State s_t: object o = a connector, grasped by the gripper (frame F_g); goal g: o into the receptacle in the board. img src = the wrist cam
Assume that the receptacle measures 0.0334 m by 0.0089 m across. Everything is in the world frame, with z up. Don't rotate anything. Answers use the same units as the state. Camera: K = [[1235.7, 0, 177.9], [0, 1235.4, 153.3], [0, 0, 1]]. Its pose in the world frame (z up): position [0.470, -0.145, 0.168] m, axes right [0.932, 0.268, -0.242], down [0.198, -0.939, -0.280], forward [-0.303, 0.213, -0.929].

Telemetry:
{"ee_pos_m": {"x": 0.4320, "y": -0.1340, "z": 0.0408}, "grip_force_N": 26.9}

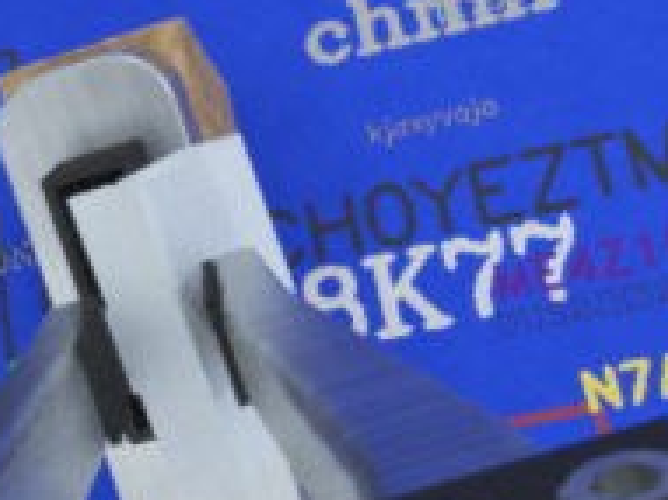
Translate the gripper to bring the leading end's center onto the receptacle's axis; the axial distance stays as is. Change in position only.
{"x": -0.0147, "y": -0.0089, "z": -0.0003}
